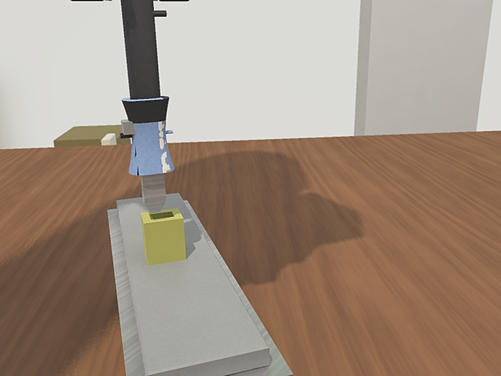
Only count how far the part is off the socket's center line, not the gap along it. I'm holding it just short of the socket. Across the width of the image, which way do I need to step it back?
To the right.
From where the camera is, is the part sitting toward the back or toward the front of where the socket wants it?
front
